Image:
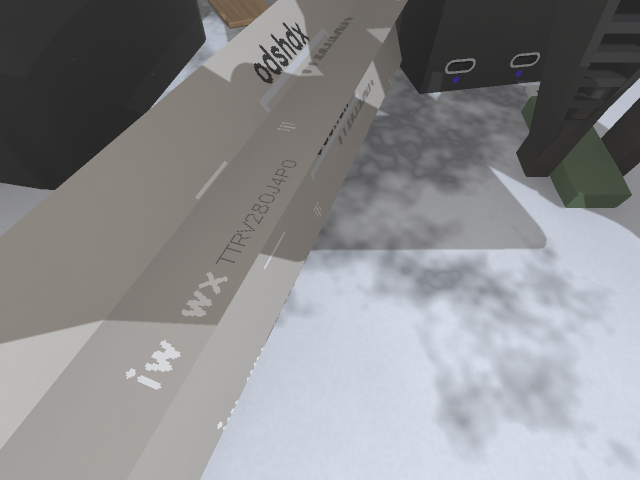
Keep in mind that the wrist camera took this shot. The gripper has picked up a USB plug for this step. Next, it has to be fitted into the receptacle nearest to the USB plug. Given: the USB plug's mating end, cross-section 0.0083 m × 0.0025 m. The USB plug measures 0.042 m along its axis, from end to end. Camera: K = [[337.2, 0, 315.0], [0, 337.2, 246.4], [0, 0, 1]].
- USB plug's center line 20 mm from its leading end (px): [563, 135]
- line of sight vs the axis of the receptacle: 47.9 degrees
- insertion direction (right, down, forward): [-0.21, -0.80, 0.56]
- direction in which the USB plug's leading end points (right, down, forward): [0.00, -0.87, 0.50]
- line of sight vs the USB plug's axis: 45.4 degrees
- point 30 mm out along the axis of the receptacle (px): [586, 113]
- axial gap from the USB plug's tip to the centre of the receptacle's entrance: 15.2 mm
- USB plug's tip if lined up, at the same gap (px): [553, 84]
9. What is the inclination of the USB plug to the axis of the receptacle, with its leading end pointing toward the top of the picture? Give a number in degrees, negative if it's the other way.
11.0
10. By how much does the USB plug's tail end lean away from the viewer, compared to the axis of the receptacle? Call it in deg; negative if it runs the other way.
-7.6
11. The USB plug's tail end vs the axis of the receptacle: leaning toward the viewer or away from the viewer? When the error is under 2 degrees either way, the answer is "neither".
toward
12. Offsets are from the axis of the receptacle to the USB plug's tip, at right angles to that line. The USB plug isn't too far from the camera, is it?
No, it isn't.
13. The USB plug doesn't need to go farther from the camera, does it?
Yes, it does.
